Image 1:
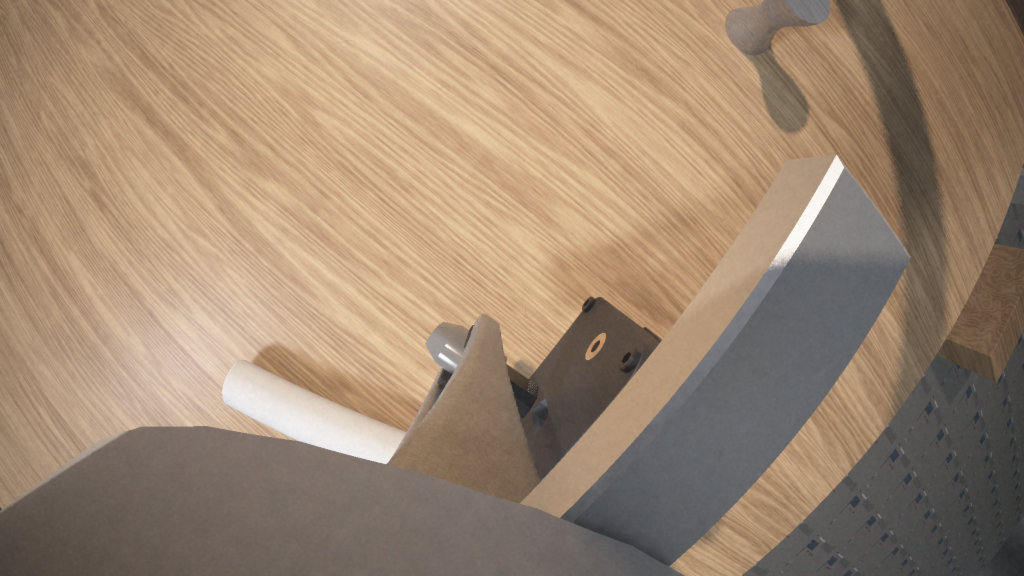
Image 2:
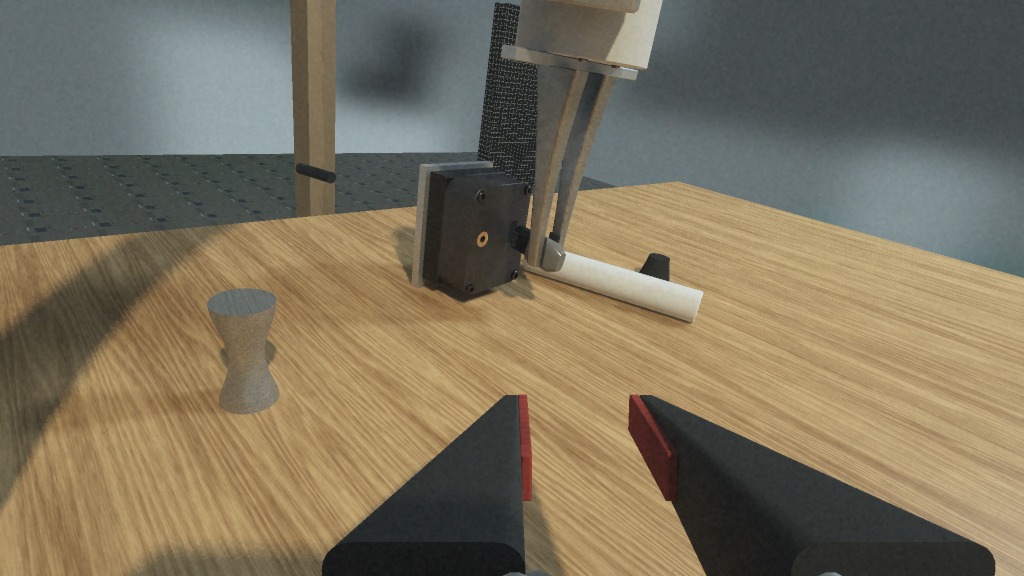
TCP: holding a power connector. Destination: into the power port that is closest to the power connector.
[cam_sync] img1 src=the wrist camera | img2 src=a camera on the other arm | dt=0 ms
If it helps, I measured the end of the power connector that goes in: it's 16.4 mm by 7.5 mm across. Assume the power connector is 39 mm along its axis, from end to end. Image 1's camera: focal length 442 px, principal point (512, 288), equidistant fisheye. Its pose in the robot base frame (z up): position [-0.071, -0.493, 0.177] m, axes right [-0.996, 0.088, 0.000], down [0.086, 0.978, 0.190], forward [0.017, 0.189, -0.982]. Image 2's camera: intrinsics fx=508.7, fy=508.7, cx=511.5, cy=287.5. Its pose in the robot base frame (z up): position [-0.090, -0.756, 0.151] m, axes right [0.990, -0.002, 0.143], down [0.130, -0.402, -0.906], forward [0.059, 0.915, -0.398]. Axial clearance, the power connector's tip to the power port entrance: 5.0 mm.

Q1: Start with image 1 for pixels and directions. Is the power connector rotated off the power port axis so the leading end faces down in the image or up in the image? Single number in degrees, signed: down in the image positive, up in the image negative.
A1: +1
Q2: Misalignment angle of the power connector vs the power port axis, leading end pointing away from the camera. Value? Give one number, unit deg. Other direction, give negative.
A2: -8
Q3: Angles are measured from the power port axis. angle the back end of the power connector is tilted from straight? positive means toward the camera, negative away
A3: -8°
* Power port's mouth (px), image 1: (539, 414)
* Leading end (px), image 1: (531, 400)
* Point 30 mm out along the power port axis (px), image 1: (463, 365)
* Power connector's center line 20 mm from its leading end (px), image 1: (481, 366)
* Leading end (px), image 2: (515, 236)
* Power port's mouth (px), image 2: (512, 232)
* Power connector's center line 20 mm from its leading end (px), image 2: (538, 249)
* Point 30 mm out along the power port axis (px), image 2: (547, 246)
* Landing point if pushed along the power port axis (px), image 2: (509, 234)
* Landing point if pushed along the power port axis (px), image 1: (543, 408)
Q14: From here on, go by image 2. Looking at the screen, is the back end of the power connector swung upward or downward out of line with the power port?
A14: downward
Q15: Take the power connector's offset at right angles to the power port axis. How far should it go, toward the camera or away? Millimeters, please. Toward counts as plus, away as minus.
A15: -1.8 mm
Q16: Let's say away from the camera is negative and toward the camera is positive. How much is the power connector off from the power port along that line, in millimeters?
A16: +1.8 mm
